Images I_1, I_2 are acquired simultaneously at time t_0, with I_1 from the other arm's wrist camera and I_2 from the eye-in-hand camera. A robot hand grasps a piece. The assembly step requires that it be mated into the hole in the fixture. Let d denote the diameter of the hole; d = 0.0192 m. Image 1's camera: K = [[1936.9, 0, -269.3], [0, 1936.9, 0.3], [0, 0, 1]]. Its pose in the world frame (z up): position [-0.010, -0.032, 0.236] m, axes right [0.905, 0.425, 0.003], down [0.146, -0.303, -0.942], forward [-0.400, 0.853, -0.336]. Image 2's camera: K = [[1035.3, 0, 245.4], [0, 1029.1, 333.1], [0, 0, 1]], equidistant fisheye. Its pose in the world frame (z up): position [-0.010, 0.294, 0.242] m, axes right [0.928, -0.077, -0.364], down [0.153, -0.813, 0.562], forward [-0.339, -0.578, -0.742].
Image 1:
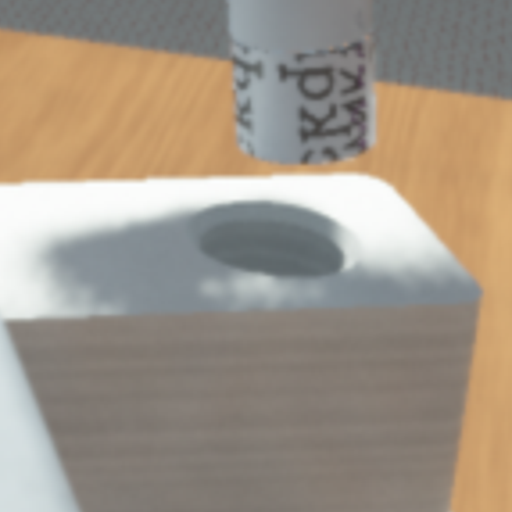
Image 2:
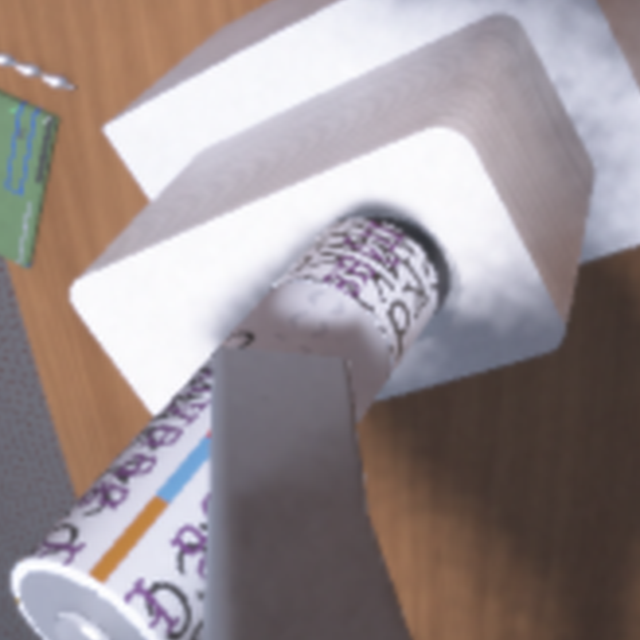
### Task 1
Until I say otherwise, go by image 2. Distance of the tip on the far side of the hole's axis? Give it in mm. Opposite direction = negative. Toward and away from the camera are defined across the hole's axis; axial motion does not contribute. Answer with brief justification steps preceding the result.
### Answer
Image 2: tip at [374, 277], hole at [384, 279]
Image 1: tip at [305, 140], hole at [273, 237]
Let g be the gap along the axis, d the offset away from image 2's camera, and s the offset to the right in image 2
s ≈ -1.3 mm
In image 2 it looks 0.2 mm out along the axis: 0.58 g + 0.81 d + 0.01 s = 0.2
In image 1 it looks 13.5 mm out along the axis: 0.9 g - 0.37 d - 0.22 s = 13.5
Solving: g = 11.4 mm, d = -7.9 mm
=> -7.9
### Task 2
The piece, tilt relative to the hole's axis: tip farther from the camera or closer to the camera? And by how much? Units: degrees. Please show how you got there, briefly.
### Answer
Tip at [374, 277]
50 mm back along its center line: [173, 529]
If it were straight, that would be at [235, 542]
The difference has a component of 21.1 px farther from the camera
At about 6.01 px/mm, that's 21.1 / 6.01 = 3.5 mm
Its back end leans asin(3.5 / 50) = 4° that way, so its tip points closer to the camera
=> 4 degrees closer
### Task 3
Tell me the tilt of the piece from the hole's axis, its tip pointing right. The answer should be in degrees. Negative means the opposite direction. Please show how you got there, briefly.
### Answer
Tip at [374, 277]
50 mm back along its center line: [173, 529]
If it were straight, that would be at [235, 542]
The difference has a component of 62.1 px left
At about 10.05 px/mm, that's 62.1 / 10.05 = 6.2 mm
Its back end leans asin(6.2 / 50) = 7° that way, so its tip points right
=> 7
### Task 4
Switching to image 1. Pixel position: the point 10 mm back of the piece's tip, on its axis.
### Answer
[302, 72]
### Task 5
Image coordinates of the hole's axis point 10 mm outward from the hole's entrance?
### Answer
[280, 169]
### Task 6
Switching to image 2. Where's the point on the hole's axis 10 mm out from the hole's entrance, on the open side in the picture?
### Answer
[365, 317]
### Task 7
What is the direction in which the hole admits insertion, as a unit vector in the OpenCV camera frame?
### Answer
[0.36, -0.56, 0.74]
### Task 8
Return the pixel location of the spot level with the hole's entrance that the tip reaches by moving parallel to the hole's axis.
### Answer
[396, 235]
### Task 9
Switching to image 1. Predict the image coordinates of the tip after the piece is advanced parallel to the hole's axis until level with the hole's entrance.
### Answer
[297, 216]
